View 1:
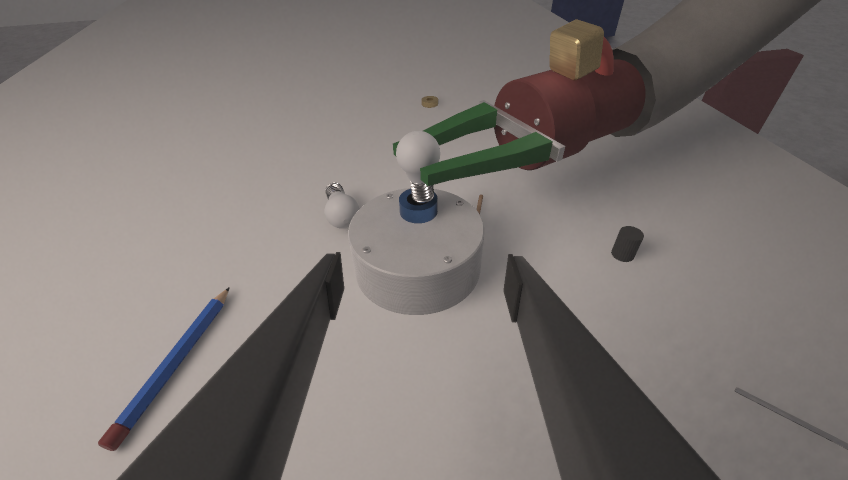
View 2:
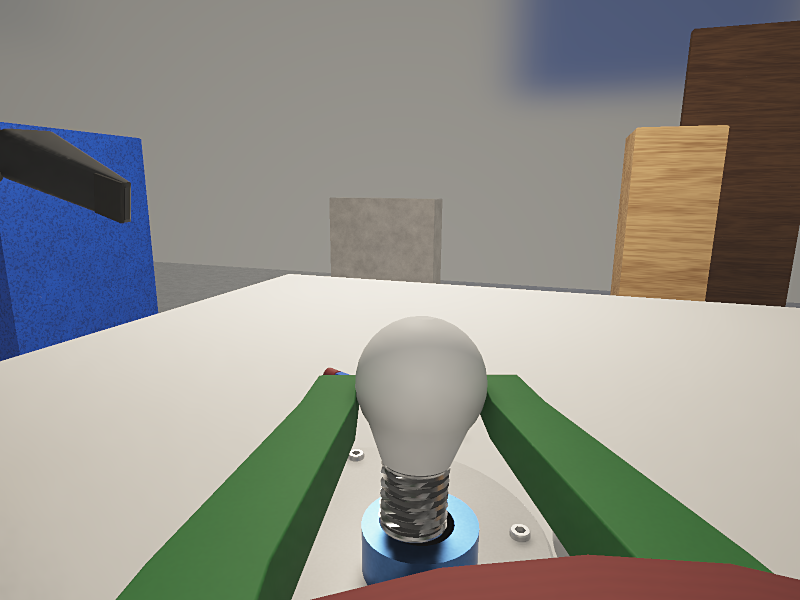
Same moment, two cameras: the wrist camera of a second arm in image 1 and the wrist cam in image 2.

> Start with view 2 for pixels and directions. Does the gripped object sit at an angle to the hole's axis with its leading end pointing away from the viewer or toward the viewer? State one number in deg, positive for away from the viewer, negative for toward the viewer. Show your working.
If it were straight, the gripped object would be seen about 54° from end-on
It's seen about 57° from end-on
Its top leans 57 - 54 = 3° away from the viewer, so its leading end points toward the viewer
Final answer: -3
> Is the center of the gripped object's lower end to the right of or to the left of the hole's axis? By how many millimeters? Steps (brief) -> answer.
Leading end at (412, 523), hole at (420, 522)
Gap along the axis ≈ 2.1 mm
Pushed straight in, it lands at (412, 530)
Its miss has a component of 7.8 px to the left
Scale that way ≈ 4.03 px/mm
Offset = 7.8 / 4.03 = 1.9 mm
Final answer: 1.9 mm left
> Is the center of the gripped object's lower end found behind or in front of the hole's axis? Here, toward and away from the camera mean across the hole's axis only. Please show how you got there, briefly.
View 2: leading end at (412, 523), hole at (420, 522)
View 1: leading end at (423, 196), hole at (418, 198)
Let g be the gap along the axis, d the offset away from view 2's camera, and s the offset to the right in view 2
s ≈ -1.9 mm
In view 2 it looks -0.3 mm out along the axis: 0.81 g + 0.59 d + 0.01 s = -0.3
In view 1 it looks 3.9 mm across the axis (right is positive): -0.91 d - 0.42 s = 3.9
Solving: g = 2.1 mm, d = -3.4 mm
Final answer: in front
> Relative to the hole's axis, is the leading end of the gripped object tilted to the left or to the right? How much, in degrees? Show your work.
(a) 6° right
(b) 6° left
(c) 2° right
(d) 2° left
Leading end at (412, 523)
50 mm back along its center line: (424, 323)
If it were straight, that would be at (415, 326)
The difference has a component of 9.4 px to the right
At about 4.43 px/mm, that's 9.4 / 4.43 = 2.1 mm
Its top leans asin(2.1 / 50) = 2° that way, so its leading end points to the left
Final answer: d
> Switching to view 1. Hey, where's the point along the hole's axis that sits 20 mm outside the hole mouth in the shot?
(417, 176)
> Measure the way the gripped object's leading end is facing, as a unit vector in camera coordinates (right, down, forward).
[0.10, 0.74, 0.67]
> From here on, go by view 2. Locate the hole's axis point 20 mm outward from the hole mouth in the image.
(421, 449)
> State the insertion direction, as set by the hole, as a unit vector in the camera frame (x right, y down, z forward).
[-0.01, 0.98, 0.22]
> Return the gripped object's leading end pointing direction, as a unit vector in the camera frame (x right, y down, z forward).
[-0.05, 0.99, 0.16]
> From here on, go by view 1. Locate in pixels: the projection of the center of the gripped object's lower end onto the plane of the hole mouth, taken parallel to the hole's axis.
(423, 198)
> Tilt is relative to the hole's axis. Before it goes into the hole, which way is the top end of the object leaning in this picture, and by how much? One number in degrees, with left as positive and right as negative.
4°
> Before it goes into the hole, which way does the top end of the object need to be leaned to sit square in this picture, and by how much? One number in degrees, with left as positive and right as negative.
-4°
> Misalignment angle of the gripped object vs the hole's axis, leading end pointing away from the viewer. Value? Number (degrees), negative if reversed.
-1
